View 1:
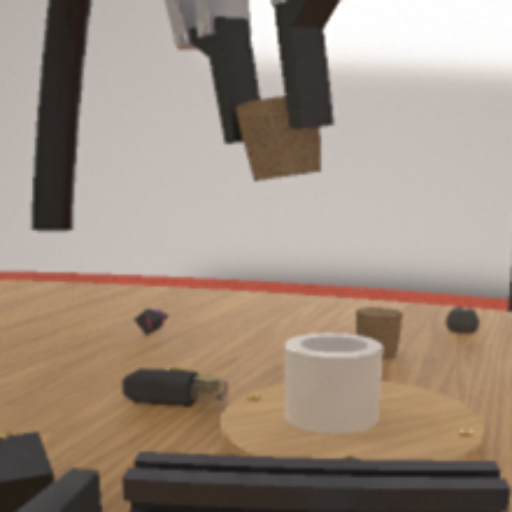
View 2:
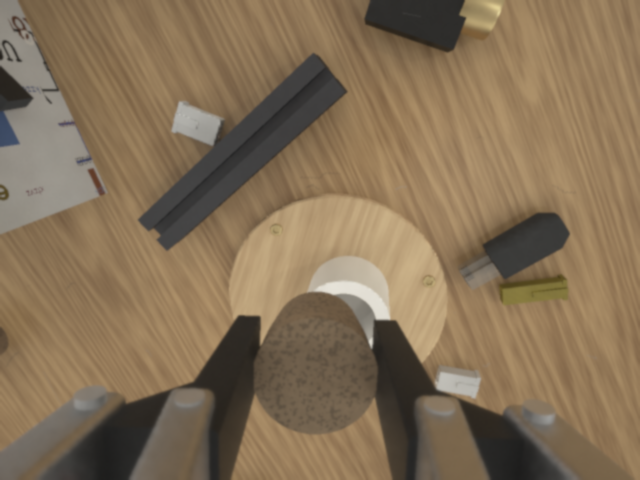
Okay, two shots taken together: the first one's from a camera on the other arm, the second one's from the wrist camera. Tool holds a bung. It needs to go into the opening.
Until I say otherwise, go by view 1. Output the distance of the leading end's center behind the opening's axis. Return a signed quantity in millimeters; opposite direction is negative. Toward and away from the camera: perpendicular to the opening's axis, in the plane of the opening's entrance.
-26.4

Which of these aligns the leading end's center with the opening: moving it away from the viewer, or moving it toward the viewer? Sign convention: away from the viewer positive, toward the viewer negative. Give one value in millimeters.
26.4

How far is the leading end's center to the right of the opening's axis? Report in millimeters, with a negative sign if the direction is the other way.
-18.7

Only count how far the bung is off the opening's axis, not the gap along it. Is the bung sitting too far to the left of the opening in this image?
Yes

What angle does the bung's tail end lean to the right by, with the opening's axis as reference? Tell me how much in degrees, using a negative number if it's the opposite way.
-9.4

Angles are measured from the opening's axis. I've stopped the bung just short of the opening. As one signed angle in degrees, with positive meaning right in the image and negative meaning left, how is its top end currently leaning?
-9.4°
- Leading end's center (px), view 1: (287, 176)
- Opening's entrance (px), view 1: (333, 344)
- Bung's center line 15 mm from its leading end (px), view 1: (281, 134)
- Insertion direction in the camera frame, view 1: [-0.03, 0.96, 0.28]
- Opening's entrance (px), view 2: (344, 322)
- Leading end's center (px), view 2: (316, 331)
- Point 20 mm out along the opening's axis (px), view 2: (340, 346)
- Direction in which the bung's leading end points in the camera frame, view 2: [0.01, -0.19, 0.98]
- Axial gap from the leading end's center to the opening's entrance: 66.4 mm
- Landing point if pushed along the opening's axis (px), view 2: (336, 252)
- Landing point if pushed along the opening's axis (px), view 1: (284, 360)
